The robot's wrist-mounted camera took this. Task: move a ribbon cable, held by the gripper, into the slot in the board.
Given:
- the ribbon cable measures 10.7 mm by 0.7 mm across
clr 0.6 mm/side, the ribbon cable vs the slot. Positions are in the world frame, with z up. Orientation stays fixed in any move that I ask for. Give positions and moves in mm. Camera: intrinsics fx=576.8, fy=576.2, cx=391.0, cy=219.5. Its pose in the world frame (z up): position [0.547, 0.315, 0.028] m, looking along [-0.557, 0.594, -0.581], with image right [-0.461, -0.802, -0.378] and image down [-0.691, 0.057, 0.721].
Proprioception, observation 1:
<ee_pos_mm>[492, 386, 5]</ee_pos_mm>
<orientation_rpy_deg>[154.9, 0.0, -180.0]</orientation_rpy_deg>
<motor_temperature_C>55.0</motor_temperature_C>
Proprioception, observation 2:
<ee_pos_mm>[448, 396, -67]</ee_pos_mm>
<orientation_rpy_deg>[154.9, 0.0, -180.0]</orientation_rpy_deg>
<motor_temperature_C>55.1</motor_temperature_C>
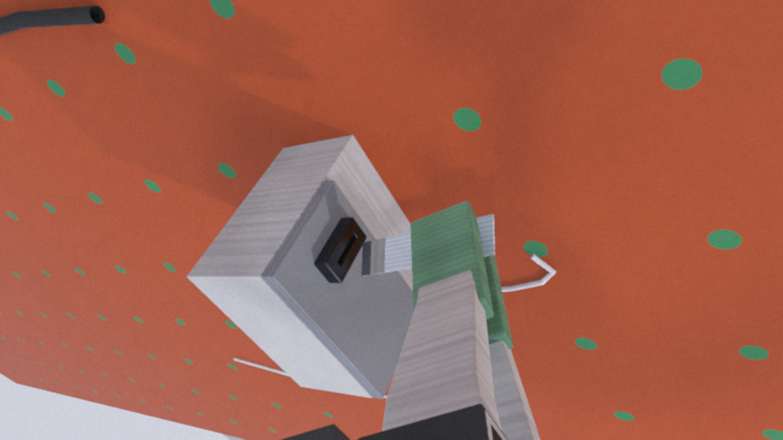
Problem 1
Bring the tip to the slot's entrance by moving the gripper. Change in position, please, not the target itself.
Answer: [5, 3, 0]

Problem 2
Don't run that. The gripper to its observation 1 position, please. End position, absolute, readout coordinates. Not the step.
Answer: [492, 386, 5]

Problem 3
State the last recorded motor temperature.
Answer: 55.1 C
